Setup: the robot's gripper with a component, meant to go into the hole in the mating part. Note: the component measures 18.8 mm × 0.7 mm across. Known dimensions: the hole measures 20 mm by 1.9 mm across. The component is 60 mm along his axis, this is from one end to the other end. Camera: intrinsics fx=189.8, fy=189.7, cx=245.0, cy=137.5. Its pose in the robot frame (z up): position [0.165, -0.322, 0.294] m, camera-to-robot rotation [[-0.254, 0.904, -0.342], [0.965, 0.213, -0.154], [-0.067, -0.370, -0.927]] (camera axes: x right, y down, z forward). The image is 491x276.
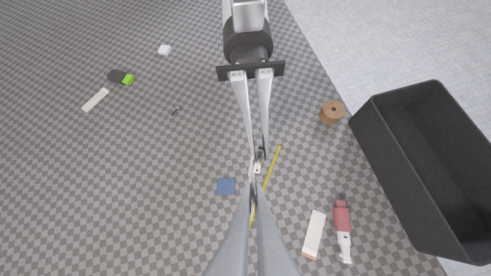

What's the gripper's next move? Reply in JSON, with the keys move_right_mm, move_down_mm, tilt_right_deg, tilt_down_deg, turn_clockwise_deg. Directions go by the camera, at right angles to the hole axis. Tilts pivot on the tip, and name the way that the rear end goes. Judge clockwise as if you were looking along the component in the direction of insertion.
{"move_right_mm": 6.7, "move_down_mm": 3.6, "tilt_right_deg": -8, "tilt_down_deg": -17, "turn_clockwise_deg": -1}

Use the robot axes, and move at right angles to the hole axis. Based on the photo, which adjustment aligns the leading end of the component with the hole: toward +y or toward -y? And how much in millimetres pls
7.3 mm +y

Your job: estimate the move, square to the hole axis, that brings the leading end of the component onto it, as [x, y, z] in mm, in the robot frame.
[1.8, 7.3, -1.4]

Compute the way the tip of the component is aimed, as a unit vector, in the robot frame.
[-0.68, -0.24, -0.69]

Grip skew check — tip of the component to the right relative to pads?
no

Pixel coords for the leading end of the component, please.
(250, 162)

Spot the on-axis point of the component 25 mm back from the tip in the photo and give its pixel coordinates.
(251, 178)

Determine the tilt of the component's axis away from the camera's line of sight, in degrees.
31

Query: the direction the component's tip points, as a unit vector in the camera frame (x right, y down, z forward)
[-0.01, -0.41, 0.91]

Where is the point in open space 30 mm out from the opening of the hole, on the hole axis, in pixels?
(255, 170)

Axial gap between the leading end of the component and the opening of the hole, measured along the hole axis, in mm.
Can't tell exactly from this far: roughly 0 to 20 mm. A closer look would help.
